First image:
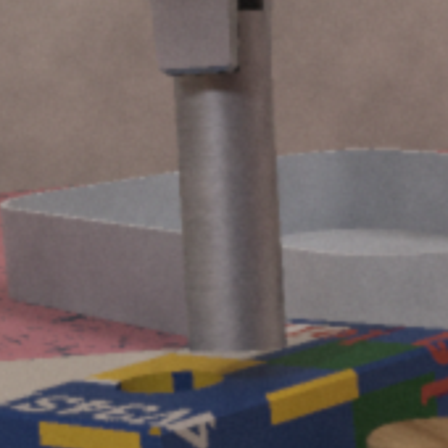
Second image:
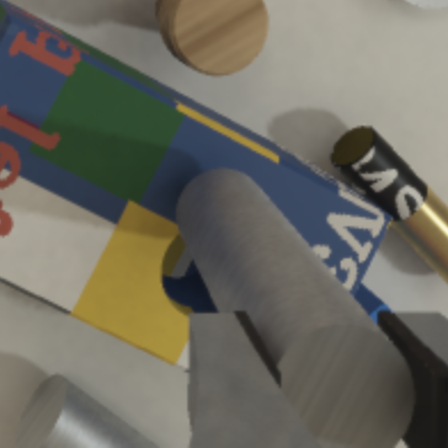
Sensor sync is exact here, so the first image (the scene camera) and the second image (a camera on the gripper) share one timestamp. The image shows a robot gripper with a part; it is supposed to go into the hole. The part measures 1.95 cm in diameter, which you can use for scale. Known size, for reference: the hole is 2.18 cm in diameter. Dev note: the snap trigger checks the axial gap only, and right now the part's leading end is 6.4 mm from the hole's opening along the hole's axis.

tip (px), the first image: (237, 348)
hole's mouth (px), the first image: (169, 381)
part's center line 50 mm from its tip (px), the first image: (223, 96)
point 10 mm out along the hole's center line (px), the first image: (164, 332)
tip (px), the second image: (222, 214)
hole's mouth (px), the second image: (209, 270)
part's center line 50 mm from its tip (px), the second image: (301, 334)
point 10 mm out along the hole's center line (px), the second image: (225, 291)
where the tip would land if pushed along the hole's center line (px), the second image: (211, 203)
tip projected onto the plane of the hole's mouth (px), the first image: (240, 380)
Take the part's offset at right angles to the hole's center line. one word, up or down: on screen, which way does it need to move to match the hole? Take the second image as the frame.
down
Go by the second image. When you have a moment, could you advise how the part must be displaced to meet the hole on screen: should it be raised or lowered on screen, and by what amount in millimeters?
Lowered, 14.7 mm
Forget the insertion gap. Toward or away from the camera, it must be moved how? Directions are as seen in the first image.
Away from the camera
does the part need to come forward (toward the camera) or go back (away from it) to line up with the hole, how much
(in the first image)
back, 4.1 mm
